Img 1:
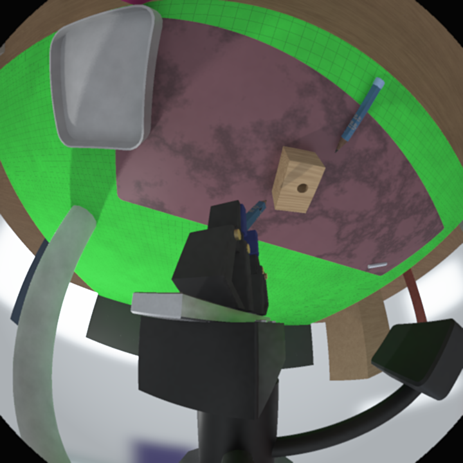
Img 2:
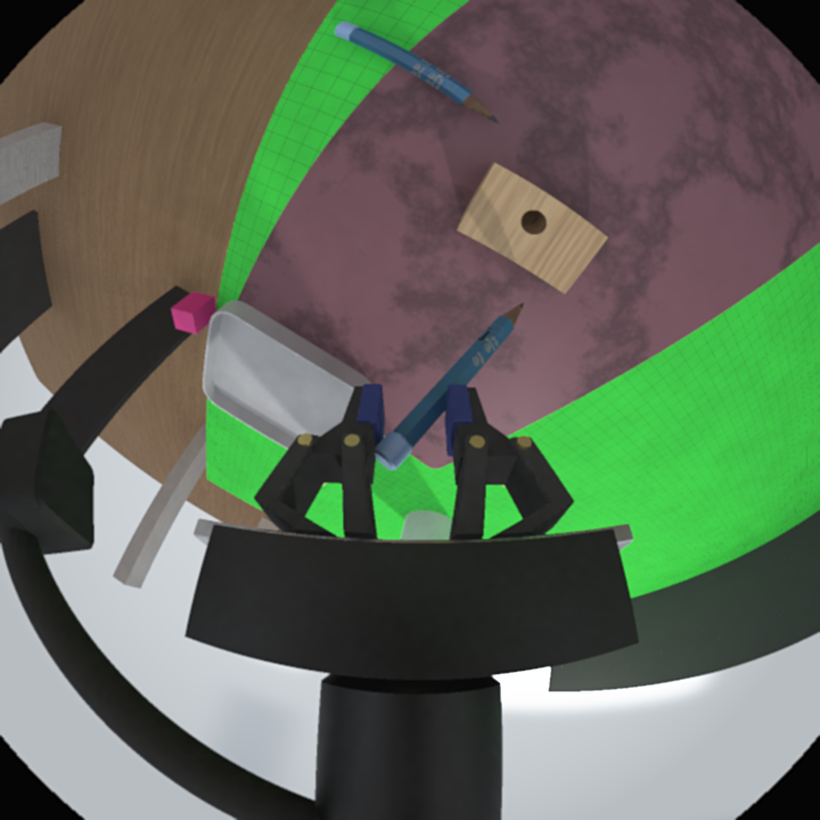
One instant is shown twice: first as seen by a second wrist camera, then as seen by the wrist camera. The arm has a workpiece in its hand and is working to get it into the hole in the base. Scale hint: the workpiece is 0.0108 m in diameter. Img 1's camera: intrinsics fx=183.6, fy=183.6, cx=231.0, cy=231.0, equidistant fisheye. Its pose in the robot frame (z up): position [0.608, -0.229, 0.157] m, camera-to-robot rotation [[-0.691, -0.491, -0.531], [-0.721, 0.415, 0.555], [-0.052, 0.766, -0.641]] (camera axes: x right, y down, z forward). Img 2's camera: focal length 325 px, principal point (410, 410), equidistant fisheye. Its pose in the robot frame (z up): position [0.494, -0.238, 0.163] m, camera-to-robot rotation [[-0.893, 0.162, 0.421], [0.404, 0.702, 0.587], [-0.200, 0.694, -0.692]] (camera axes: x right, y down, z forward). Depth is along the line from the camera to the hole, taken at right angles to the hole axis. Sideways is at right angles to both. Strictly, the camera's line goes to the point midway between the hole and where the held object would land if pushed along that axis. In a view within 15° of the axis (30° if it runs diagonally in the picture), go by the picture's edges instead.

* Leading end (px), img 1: (266, 200)
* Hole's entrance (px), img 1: (302, 188)
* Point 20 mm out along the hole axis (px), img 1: (307, 200)
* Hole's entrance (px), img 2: (533, 222)
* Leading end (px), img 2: (523, 303)
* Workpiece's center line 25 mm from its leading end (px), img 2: (500, 329)
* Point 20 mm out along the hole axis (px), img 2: (540, 231)
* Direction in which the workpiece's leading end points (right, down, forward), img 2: [0.63, -0.68, 0.38]
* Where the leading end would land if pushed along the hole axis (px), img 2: (521, 297)
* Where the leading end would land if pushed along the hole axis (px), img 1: (265, 196)
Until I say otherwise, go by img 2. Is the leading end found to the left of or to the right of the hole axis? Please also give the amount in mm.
19.6 mm left
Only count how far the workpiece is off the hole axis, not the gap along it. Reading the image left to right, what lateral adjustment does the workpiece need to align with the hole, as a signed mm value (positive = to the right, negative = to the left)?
+19.6 mm
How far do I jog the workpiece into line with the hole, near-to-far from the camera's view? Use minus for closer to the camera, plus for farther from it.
-36.7 mm
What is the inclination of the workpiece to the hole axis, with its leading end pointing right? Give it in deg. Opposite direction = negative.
30.9
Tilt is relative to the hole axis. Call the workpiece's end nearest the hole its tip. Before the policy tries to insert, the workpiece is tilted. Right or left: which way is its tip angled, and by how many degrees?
Right, 30.9 degrees
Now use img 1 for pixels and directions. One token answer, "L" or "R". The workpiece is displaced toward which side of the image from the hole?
L
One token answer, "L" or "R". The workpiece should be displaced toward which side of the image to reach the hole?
R
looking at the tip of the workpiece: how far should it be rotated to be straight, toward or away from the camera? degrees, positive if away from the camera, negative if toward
-29.2°
